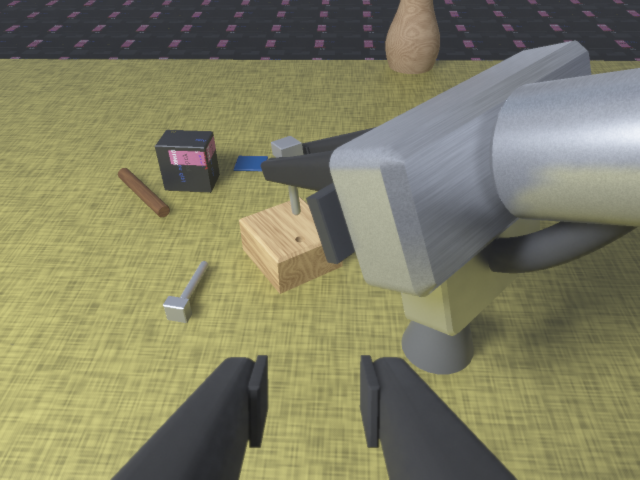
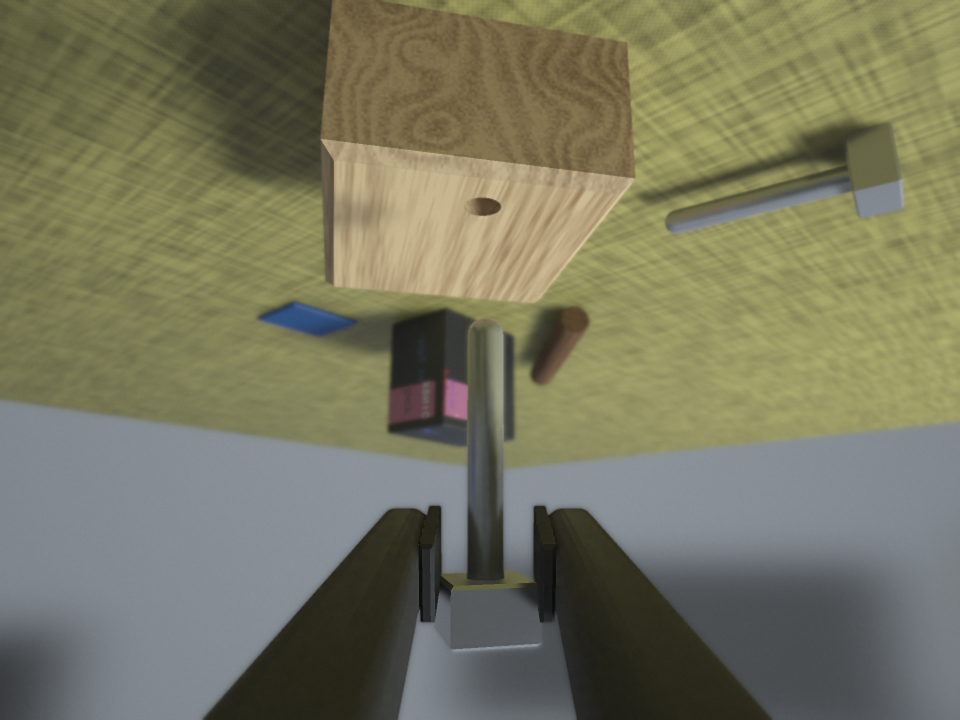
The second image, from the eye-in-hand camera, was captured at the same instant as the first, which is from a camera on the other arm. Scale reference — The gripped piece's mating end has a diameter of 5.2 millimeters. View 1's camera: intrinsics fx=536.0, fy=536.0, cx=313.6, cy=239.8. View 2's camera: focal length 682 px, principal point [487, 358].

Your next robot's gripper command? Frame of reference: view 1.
Swing the gripped piece's tail end 5 degrees right and 5 degrees toward the camera, pivoting on its leading end. Move the gripped piece 1 mm right. Then guide it straight in.
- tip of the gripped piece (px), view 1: [296, 214]
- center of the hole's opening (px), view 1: [300, 239]
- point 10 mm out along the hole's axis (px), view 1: [299, 225]
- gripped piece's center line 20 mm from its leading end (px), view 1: [292, 183]
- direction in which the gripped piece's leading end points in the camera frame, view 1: [0.11, 0.82, 0.56]
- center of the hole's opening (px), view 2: [482, 206]
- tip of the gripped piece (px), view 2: [485, 318]
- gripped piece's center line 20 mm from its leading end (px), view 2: [485, 456]
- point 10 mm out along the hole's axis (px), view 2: [482, 267]
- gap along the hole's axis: 18 mm
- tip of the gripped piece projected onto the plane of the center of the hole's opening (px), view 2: [486, 210]
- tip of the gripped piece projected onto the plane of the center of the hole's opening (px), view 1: [298, 238]
